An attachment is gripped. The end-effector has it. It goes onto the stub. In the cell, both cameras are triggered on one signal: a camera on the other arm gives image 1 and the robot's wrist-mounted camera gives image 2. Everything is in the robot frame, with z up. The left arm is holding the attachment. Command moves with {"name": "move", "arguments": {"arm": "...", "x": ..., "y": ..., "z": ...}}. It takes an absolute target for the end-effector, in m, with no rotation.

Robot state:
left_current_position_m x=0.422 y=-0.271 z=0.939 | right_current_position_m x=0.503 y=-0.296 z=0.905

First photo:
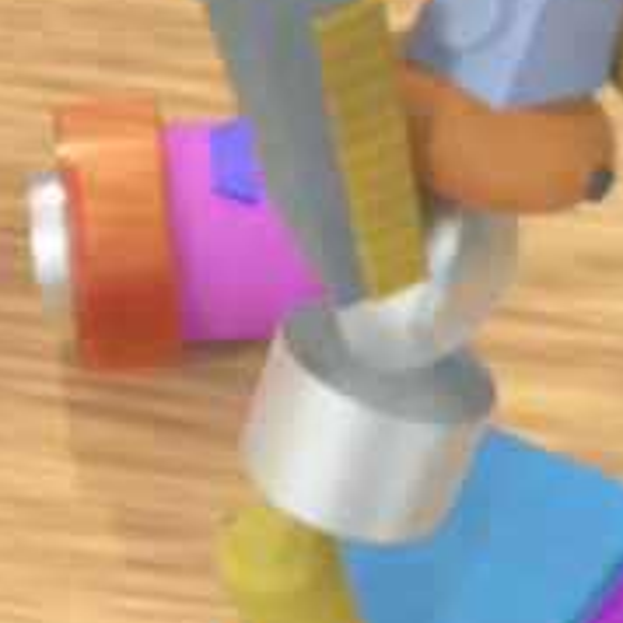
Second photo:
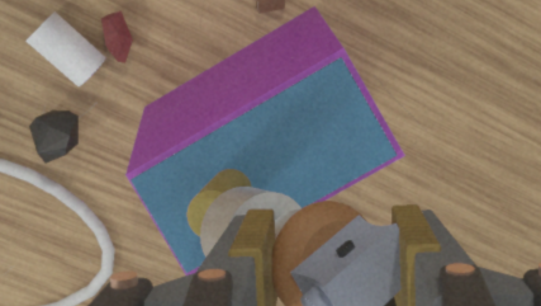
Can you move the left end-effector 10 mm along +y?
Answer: {"name": "move", "arguments": {"arm": "left", "x": 0.422, "y": -0.261, "z": 0.939}}
